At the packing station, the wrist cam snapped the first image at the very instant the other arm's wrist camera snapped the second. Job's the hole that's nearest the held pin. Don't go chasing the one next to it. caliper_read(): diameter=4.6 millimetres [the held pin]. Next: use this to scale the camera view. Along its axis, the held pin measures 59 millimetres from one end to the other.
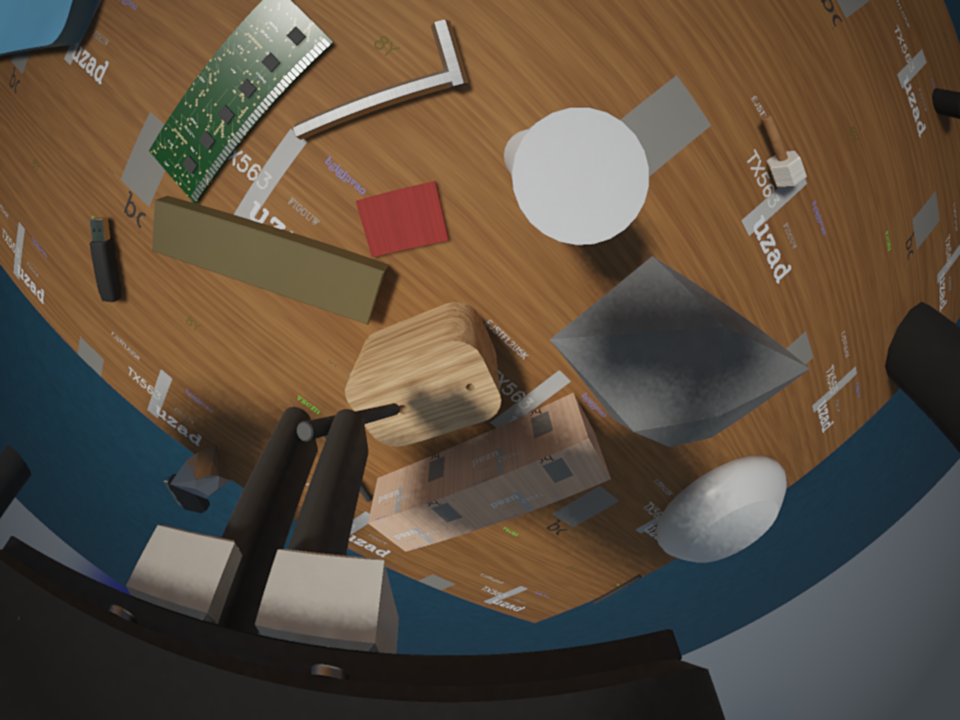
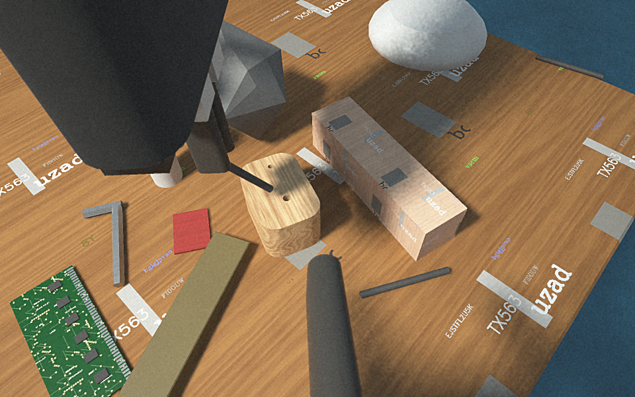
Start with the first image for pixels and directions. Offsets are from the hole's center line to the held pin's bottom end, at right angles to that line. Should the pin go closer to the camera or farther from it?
Farther

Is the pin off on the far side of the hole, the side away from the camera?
No

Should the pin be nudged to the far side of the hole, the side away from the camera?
Yes

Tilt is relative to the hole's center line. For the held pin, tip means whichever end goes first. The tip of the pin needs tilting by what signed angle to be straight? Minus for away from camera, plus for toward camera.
+30°

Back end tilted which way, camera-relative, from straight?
Toward the camera.

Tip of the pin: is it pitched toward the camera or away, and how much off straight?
Away, 30°

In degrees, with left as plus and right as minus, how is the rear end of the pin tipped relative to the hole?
+19°

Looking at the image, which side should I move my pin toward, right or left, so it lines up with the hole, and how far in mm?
Right, 3 mm

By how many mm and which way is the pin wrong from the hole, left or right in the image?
3 mm left
